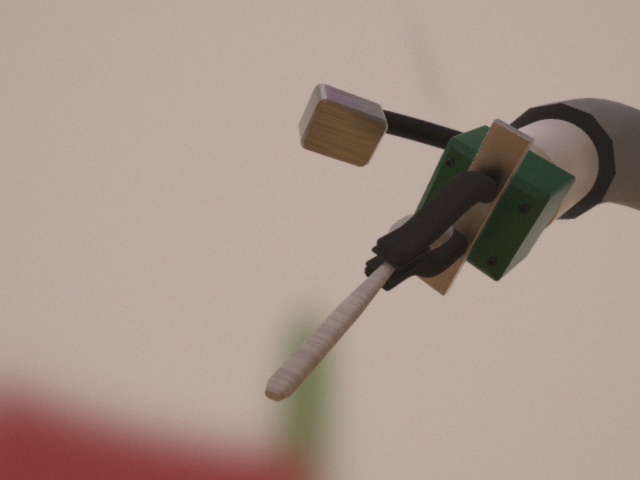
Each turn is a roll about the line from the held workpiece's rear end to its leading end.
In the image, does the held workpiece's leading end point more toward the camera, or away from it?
toward
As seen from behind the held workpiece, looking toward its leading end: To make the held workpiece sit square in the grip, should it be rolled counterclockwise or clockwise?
counterclockwise
